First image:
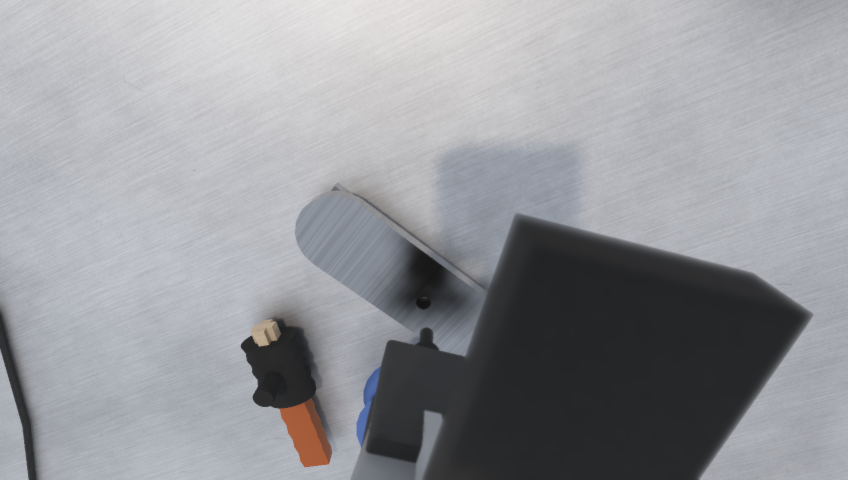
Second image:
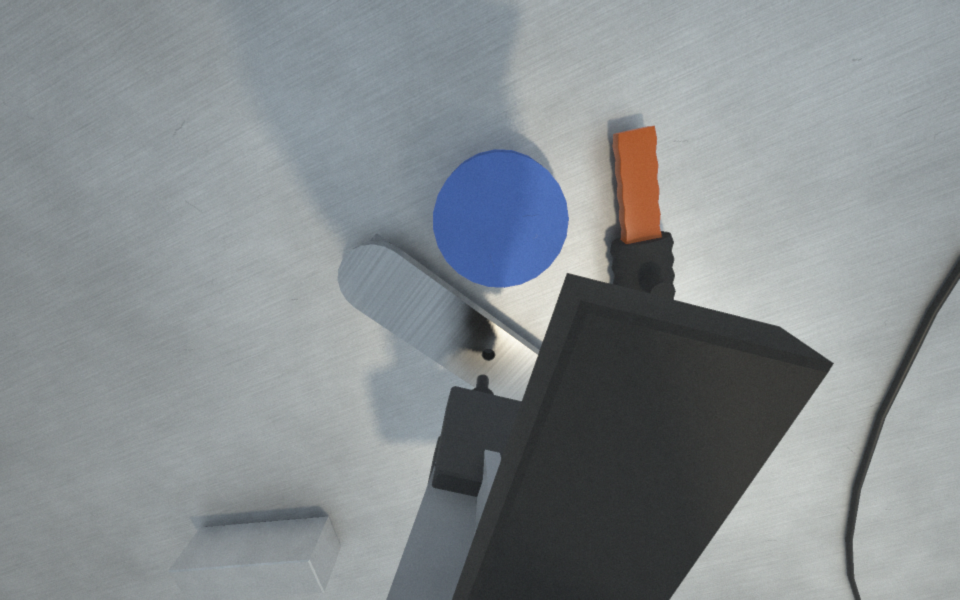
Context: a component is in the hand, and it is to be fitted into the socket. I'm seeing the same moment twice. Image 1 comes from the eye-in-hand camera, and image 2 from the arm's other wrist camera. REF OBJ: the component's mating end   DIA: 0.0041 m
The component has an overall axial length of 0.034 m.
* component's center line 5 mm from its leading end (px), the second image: [482, 388]
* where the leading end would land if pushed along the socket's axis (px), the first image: [428, 304]
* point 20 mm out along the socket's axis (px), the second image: [487, 386]
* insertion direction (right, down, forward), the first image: [0.05, -0.38, 0.92]
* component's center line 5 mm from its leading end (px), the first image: [426, 342]
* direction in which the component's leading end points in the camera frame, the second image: [0.03, -0.38, 0.92]
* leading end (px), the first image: [426, 333]
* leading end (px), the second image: [482, 379]
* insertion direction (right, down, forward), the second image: [0.02, -0.38, 0.93]
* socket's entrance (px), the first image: [423, 303]
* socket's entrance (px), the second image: [488, 354]
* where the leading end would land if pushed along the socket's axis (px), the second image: [483, 353]
